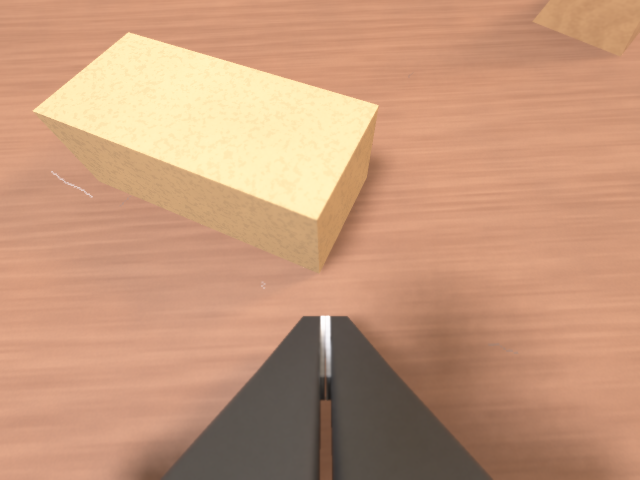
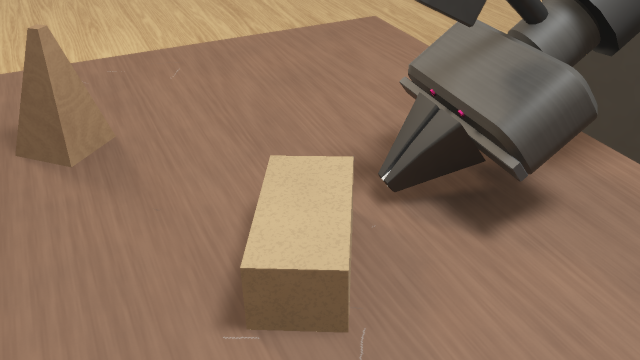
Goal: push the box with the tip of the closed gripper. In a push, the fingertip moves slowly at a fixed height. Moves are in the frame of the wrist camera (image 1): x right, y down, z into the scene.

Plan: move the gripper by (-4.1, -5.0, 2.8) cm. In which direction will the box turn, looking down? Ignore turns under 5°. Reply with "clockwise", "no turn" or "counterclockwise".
counterclockwise

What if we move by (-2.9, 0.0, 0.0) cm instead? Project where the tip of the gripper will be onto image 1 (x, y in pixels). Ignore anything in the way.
(231, 325)

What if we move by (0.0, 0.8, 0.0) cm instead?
(325, 352)
